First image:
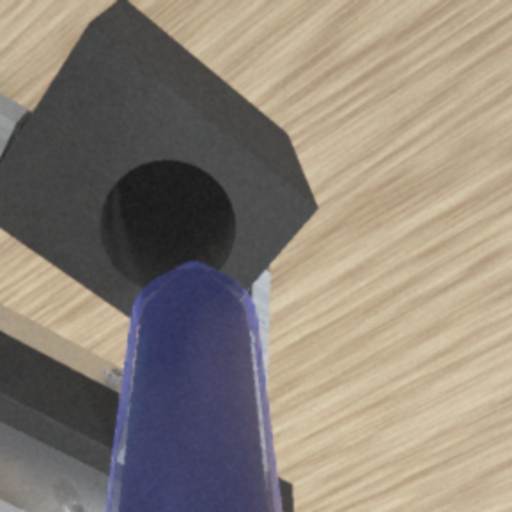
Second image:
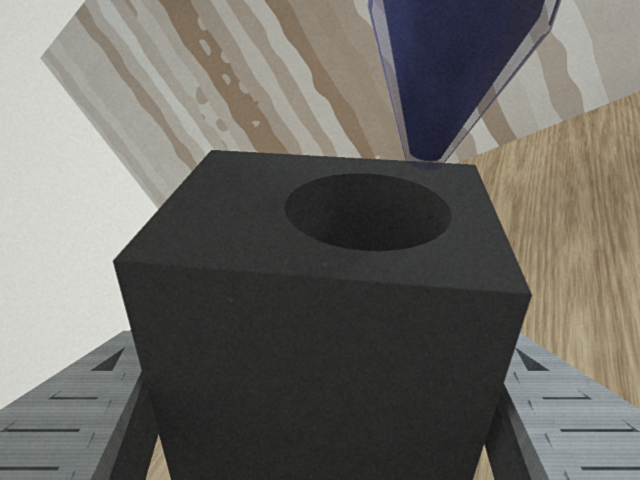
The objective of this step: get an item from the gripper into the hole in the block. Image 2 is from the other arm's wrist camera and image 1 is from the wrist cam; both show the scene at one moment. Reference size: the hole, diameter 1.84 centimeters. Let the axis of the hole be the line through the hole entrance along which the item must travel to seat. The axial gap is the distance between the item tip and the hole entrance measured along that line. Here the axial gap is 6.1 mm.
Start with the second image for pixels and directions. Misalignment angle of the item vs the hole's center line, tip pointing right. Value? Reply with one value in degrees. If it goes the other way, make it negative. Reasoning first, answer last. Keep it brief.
Tip at (423, 161)
10 mm back along its center line: (446, 59)
If it were straight, that would be at (438, 57)
The difference has a component of 8.2 px right
At about 11.36 px/mm, that's 8.2 / 11.36 = 0.7 mm
Its rear end leans asin(0.7 / 10) = 4° that way, so its tip points left
So: -4
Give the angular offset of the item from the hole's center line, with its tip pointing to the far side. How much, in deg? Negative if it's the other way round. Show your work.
If it were straight, the item would be seen about 69° from end-on
It's seen about 65° from end-on
Its rear end leans 69 - 65 = 4° to the near side, so its tip points to the far side
So: 4
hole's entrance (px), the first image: (167, 229)
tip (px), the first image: (194, 274)
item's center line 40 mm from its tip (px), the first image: (193, 468)
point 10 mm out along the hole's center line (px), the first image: (164, 254)
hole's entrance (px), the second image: (367, 206)
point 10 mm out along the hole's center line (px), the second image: (373, 118)
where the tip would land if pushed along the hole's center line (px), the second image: (416, 214)
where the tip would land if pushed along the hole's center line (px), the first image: (194, 258)
